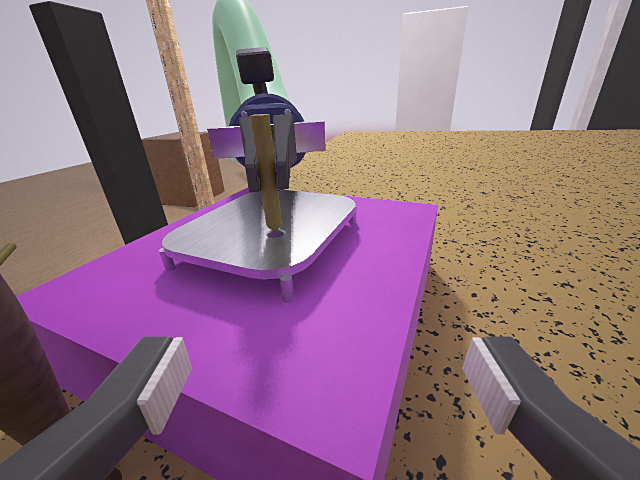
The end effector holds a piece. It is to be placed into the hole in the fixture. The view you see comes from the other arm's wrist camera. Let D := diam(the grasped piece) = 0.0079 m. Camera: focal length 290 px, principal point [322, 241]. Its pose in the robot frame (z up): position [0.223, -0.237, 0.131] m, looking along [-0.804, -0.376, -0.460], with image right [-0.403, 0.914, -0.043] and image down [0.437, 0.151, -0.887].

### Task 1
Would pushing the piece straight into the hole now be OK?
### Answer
Yes. It's lined up and straight, so guide it straight in.
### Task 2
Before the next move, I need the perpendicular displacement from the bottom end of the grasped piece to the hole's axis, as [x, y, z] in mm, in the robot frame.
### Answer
[-0.1, 0.1, 0.0]
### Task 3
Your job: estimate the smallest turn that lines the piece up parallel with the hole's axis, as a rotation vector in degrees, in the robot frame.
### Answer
[0, 0, 0]
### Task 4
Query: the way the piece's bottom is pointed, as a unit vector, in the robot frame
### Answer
[0.00, 0.00, -1.00]
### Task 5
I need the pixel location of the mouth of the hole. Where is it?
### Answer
[275, 233]
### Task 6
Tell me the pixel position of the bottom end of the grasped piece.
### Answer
[274, 229]
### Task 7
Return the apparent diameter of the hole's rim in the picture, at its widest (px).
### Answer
17 px
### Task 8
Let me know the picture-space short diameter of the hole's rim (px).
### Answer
7 px
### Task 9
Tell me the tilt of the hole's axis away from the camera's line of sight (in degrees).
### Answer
65°
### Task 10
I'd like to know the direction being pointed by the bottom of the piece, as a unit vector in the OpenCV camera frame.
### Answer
[0.04, 0.88, 0.46]
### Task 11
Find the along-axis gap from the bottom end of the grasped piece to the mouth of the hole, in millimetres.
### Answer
2.2 mm
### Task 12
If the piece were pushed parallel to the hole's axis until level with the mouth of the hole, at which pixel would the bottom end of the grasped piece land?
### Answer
[275, 233]
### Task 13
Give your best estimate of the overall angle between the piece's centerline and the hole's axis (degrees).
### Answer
0°
